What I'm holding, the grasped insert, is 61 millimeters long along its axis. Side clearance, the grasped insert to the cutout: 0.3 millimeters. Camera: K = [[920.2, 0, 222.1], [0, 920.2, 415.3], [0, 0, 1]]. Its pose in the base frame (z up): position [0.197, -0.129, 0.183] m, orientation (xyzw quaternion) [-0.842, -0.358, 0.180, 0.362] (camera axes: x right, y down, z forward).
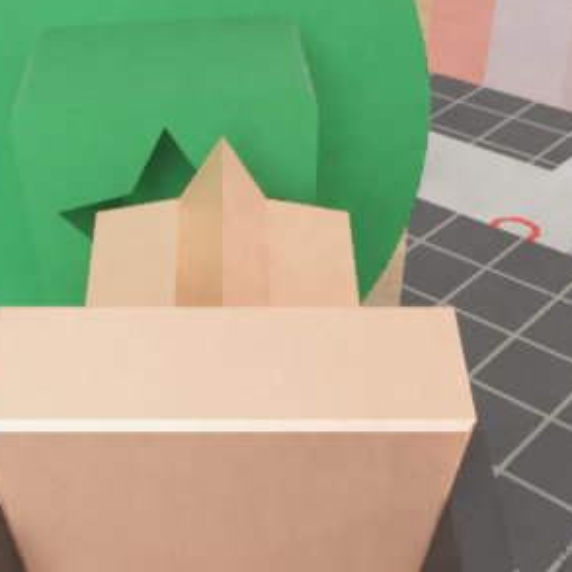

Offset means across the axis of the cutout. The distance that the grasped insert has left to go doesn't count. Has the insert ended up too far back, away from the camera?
No

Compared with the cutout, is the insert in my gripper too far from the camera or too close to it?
It's too close to the camera.

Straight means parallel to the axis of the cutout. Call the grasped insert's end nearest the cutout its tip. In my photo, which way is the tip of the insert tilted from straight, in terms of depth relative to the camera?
Toward the camera

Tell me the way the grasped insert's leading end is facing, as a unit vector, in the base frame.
[-0.71, 0.67, 0.19]

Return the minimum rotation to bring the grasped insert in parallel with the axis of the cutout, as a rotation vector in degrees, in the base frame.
[-7, -8, 3]

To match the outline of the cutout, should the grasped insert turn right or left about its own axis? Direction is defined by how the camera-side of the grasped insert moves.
left

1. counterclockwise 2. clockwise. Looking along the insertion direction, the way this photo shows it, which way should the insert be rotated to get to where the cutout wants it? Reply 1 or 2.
1

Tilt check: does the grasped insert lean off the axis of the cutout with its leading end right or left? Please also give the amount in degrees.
2° right

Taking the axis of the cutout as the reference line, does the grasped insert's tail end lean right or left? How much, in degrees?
2° left

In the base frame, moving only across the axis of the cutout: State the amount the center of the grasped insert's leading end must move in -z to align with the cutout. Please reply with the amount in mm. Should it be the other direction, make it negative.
8

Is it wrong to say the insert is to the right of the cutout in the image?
No

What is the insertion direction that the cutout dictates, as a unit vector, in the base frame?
[-0.76, 0.65, 0.00]
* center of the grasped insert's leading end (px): [222, 239]
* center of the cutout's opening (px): [174, 238]
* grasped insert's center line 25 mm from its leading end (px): [222, 346]
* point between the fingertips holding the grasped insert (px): [222, 480]
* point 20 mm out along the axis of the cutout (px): [174, 298]
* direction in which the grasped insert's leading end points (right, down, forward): [0.00, -0.80, 0.60]
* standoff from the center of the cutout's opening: 15 mm
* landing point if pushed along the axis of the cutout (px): [219, 196]
